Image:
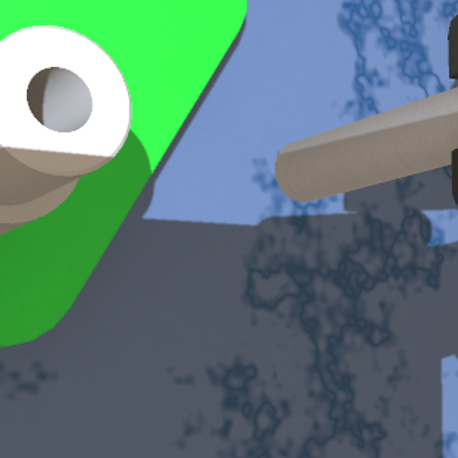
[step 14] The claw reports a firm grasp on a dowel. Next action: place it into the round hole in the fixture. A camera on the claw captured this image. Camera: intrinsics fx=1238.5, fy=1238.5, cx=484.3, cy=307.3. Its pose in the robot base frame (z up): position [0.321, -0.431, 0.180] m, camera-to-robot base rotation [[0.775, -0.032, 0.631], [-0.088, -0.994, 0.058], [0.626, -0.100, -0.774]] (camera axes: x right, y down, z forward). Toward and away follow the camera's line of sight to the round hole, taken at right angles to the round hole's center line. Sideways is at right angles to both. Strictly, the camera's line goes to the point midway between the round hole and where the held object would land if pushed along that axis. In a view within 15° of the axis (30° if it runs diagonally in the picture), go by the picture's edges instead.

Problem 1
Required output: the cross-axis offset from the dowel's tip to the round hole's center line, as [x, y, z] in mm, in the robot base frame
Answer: [-19.9, 8.8, 0.0]
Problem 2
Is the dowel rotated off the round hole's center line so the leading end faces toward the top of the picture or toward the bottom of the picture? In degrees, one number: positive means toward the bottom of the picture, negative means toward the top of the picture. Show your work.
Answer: Leading end at [301, 172]
20 mm back along its center line: [416, 137]
If it were straight, that would be at [415, 131]
The difference has a component of 6.3 px toward the bottom of the picture
At about 11.24 px/mm, that's 6.3 / 11.24 = 0.6 mm
Its back end leans asin(0.6 / 20) = 2° that way, so its leading end points toward the top of the picture
Answer: -2
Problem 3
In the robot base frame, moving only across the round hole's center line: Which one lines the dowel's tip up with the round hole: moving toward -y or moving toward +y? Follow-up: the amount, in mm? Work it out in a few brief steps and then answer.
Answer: Move toward the bottom of the picture ≈ -16.6 mm, along [0.44, -0.90, 0.00]
Move away from the viewer ≈ -14.1 mm, along [0.90, 0.44, 0.00]
y: -16.6 × -0.9 + -14.1 × 0.44 = 8.7 mm
Answer: +y, 8.7 mm
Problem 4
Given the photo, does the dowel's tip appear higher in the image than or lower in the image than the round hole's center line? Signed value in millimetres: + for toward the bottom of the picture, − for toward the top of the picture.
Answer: 16.6
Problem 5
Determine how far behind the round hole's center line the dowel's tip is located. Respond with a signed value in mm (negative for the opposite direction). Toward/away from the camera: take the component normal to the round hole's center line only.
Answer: 14.1
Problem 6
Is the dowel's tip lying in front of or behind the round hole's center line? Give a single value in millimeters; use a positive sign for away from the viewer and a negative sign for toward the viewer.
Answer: 14.1
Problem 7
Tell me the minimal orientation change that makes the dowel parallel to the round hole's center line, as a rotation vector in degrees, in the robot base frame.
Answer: [-2, 0, 0]
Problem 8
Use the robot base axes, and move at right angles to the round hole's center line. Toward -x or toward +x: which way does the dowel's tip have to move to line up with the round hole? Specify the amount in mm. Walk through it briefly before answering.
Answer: Move toward the bottom of the picture ≈ -16.6 mm, along [0.44, -0.90, 0.00]
Move away from the viewer ≈ -14.1 mm, along [0.90, 0.44, 0.00]
x: -16.6 × 0.44 + -14.1 × 0.9 = -20.0 mm
Answer: -x, 20.0 mm
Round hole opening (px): [60, 99]
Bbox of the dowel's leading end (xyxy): [274, 142, 327, 202]
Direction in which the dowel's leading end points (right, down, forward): [-0.63, 0.07, 0.77]
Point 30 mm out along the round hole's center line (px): [193, 14]
